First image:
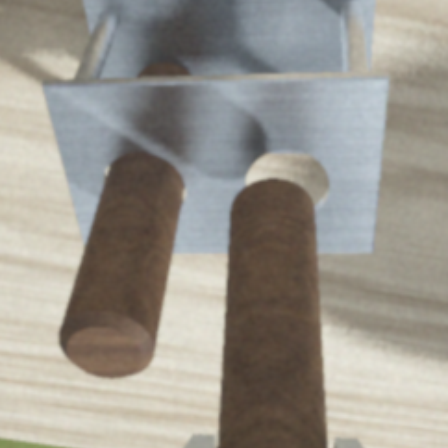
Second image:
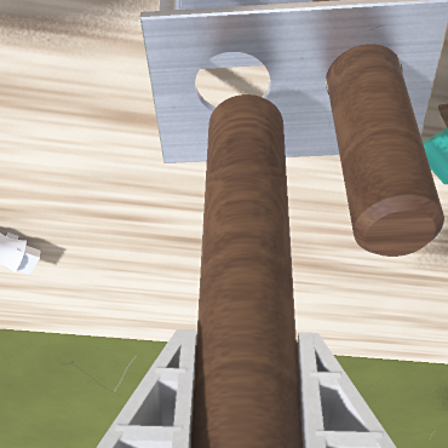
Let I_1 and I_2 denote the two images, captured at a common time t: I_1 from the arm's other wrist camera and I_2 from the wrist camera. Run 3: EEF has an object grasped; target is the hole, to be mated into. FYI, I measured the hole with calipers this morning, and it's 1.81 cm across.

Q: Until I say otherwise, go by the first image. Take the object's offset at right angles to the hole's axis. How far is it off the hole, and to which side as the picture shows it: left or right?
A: 2.9 mm to the left

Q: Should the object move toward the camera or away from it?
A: away

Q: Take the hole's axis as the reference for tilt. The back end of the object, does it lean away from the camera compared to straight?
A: Yes

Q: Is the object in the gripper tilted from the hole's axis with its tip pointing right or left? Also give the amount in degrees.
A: left, 2°

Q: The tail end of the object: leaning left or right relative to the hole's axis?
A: right
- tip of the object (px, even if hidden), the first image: [272, 207]
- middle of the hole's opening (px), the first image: [287, 186]
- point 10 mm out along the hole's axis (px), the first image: [286, 215]
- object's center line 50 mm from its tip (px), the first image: [272, 400]
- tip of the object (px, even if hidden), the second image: [246, 121]
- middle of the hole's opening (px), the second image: [232, 85]
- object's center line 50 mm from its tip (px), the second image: [246, 288]
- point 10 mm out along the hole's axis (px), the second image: [233, 111]
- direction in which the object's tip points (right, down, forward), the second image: [0.03, -0.78, 0.63]
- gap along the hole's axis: 10.6 mm
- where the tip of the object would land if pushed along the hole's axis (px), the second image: [244, 93]
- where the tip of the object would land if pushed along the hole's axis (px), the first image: [274, 177]
